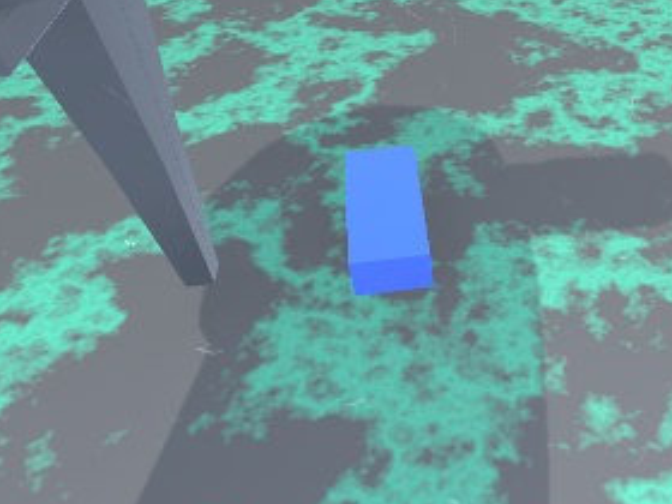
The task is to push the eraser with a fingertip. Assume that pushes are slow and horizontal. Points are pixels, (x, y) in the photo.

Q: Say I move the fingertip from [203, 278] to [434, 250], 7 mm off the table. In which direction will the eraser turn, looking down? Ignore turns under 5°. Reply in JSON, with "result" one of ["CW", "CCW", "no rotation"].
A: {"result": "CCW"}

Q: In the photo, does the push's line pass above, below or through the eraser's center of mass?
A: Below it

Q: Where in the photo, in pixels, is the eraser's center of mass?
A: [386, 214]

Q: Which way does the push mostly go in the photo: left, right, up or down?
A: right
